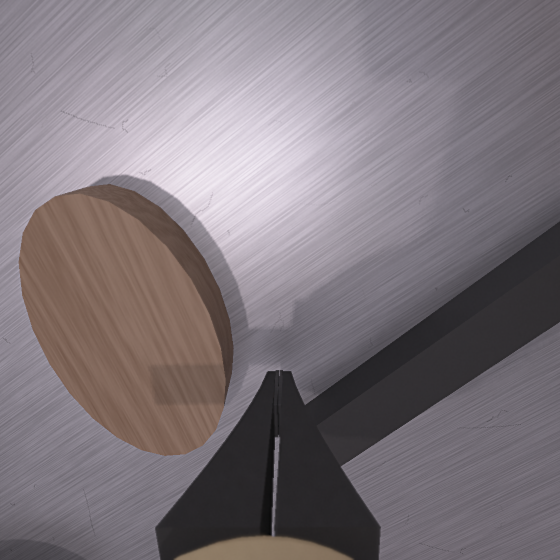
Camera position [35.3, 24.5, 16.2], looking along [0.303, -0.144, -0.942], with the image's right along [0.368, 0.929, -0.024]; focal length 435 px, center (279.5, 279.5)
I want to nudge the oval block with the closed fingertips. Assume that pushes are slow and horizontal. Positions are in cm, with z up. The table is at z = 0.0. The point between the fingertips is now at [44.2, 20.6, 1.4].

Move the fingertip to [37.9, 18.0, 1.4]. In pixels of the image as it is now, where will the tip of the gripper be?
[149, 265]

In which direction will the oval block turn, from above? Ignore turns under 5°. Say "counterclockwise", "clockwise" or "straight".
counterclockwise
